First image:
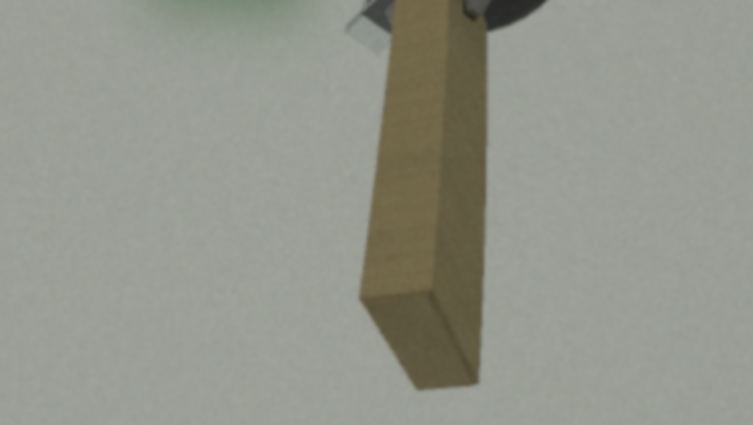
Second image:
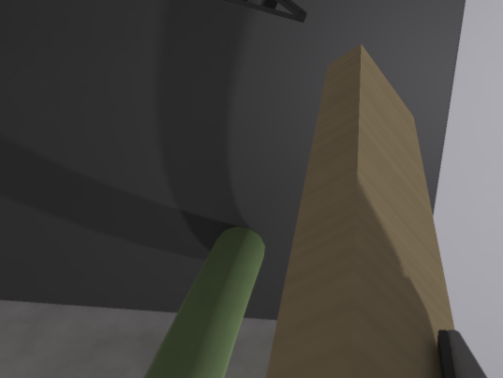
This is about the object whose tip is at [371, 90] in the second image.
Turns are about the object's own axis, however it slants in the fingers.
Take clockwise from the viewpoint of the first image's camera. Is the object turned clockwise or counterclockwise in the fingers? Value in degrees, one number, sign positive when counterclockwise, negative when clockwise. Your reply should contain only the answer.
-32
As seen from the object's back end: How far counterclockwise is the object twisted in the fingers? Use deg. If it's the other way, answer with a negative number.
32
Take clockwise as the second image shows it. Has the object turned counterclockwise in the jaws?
Yes
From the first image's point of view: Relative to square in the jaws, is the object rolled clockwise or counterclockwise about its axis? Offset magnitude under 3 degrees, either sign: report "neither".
Clockwise
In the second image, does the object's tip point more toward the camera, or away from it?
Away
